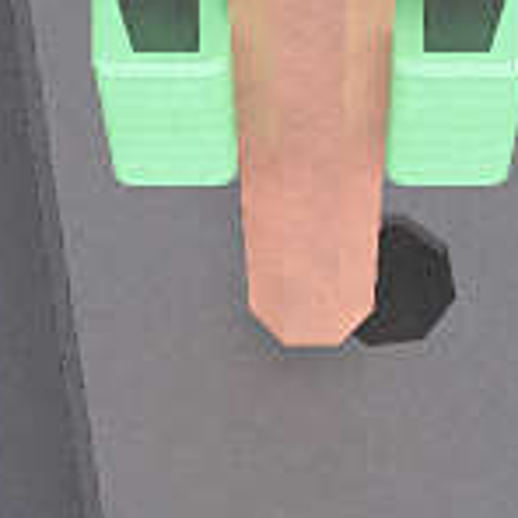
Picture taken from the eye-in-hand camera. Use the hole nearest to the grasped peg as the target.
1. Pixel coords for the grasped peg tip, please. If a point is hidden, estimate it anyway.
(311, 288)

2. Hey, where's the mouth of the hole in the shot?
(385, 279)

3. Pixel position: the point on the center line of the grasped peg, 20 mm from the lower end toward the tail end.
(311, 177)

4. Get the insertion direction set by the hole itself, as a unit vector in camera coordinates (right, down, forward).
[-0.08, 0.21, 0.97]

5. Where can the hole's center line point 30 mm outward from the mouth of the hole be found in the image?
(448, 89)

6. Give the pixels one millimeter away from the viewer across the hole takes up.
15.6

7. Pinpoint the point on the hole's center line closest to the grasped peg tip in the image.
(389, 268)

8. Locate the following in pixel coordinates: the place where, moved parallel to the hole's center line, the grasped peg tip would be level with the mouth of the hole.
(308, 299)

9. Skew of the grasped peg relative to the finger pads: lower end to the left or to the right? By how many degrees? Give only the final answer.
0°

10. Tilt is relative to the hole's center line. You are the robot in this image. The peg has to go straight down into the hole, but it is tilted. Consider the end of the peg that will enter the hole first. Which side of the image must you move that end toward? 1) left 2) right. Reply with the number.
1

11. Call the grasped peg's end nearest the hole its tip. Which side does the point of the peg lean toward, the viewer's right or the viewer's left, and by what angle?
The viewer's right, 4°

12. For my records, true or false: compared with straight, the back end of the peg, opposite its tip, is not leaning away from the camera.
True

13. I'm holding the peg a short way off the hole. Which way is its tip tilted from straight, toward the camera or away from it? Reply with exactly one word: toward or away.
away

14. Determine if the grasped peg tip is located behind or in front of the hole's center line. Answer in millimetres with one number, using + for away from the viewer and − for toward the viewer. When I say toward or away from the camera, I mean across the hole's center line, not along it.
-2.7

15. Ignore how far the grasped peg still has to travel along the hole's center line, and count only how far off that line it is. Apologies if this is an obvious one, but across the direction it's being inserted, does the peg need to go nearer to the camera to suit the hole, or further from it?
further
